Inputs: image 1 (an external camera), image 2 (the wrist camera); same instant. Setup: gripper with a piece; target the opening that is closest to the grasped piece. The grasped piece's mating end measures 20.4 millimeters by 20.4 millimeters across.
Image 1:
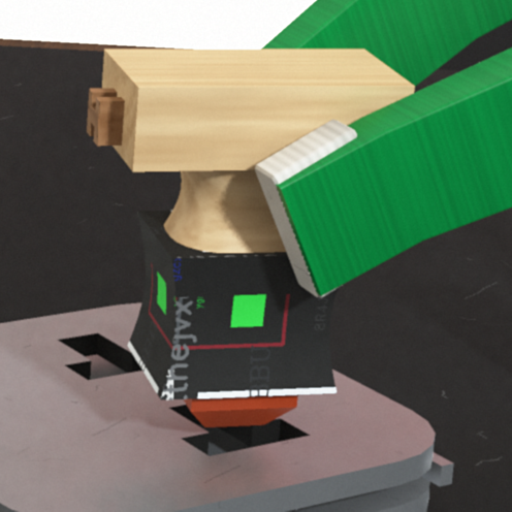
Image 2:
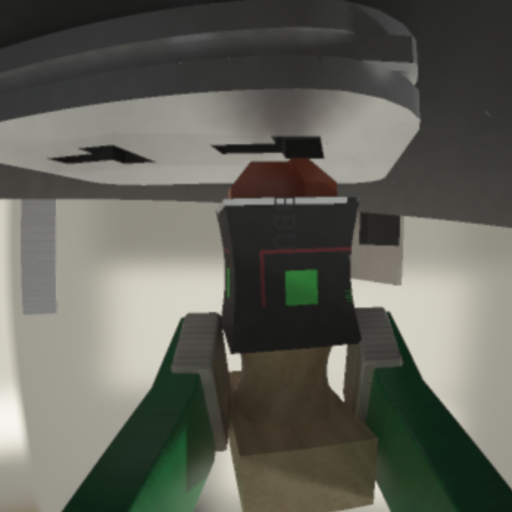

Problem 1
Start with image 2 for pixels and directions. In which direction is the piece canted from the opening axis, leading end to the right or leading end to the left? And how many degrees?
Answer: 3° left
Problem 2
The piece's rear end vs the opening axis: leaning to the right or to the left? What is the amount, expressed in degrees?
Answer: 3° right
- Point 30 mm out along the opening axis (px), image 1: [234, 274]
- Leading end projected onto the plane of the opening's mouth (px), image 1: [224, 427]
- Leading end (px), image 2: [275, 162]
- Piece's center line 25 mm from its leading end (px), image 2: [279, 278]
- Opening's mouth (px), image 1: [224, 424]
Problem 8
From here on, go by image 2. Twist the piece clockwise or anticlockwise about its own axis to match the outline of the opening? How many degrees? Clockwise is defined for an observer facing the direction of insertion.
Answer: 18° anticlockwise
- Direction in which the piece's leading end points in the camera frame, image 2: [-0.03, -0.99, -0.11]
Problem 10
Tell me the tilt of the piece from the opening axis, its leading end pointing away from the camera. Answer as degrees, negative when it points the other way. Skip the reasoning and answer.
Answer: 0
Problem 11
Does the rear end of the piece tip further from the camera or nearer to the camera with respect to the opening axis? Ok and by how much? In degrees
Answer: 0°
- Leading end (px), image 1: [225, 413]
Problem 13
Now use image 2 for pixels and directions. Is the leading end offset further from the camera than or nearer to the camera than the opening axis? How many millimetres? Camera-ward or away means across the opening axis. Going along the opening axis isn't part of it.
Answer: 0.7 mm further
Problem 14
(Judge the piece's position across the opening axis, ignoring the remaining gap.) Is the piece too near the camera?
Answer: No
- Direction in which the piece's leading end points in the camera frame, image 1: [-0.06, 0.94, 0.33]
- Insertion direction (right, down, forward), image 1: [-0.04, 0.96, 0.27]
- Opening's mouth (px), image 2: [268, 148]
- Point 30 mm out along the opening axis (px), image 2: [265, 288]
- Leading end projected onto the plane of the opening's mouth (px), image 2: [276, 149]
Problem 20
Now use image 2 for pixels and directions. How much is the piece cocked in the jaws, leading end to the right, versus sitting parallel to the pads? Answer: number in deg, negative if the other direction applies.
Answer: 0
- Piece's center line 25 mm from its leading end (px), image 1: [236, 290]
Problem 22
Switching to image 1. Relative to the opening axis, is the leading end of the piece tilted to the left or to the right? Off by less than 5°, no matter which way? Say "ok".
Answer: ok
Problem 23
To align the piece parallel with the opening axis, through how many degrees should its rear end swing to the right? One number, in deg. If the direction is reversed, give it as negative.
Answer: -1
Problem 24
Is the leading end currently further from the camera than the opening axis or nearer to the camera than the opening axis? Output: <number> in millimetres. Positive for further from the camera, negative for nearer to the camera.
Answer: -1.8
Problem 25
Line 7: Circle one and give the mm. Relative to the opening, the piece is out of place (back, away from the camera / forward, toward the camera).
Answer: Forward, toward the camera, 1.8 mm
